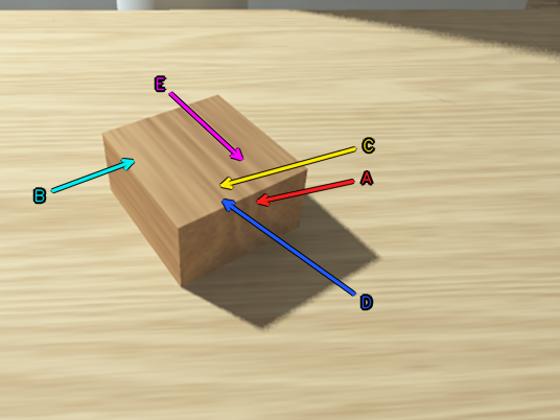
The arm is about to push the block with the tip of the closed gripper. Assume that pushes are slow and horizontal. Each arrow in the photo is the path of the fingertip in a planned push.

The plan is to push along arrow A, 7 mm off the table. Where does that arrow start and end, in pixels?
From (352, 181) to (258, 201)

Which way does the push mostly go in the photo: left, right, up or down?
left

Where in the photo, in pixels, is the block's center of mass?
(201, 180)

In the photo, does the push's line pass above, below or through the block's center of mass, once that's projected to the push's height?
Below it

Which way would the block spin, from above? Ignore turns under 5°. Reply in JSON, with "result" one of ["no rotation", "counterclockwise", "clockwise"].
{"result": "clockwise"}
